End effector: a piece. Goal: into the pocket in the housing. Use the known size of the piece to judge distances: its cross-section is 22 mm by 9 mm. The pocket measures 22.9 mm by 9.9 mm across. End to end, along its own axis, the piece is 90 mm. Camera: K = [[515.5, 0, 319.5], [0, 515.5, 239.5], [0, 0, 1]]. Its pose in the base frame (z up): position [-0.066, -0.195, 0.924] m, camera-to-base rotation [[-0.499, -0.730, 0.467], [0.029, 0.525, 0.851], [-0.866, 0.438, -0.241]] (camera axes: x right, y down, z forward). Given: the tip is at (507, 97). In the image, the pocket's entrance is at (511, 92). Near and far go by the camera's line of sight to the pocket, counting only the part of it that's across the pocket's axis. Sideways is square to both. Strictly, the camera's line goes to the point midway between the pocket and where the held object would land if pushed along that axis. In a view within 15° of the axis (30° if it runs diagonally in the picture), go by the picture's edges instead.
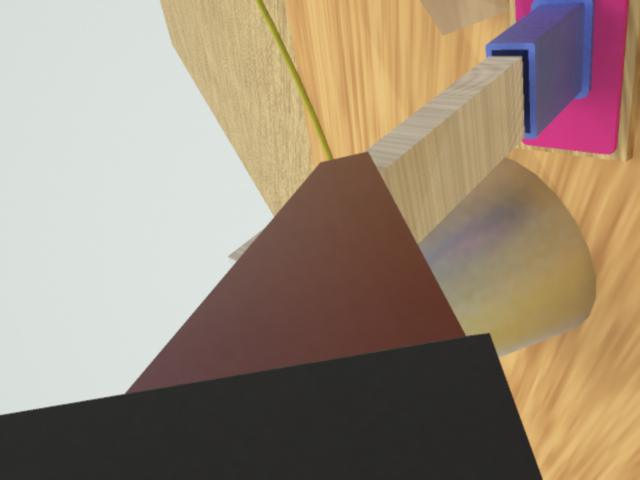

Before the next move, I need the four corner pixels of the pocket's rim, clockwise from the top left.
(491, 49), (528, 49), (530, 133), (496, 130)

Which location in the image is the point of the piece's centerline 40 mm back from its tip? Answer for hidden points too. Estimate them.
(422, 172)

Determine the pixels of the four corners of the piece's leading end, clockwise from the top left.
(488, 56), (522, 56), (524, 137), (493, 133)

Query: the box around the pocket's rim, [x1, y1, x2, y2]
[491, 49, 530, 133]

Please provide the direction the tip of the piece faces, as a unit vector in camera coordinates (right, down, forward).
[0.66, -0.56, 0.51]

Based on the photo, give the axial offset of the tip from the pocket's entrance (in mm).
2.8 mm

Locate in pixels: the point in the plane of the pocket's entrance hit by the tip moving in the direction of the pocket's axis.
(511, 93)

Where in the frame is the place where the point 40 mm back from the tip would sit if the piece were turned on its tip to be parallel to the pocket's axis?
(422, 172)

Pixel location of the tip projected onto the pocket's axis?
(506, 96)

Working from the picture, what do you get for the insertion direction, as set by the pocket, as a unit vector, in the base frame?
[0.32, 0.16, -0.94]

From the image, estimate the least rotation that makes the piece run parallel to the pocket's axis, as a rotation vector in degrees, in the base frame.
[0, 0, 0]

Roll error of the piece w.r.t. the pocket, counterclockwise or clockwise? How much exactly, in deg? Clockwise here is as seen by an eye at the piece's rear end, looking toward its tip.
0°

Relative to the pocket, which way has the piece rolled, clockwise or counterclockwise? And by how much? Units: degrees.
0°

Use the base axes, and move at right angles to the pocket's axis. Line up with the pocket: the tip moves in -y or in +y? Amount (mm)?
-y, 0.1 mm

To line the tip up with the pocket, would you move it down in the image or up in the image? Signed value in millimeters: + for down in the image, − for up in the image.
-0.2
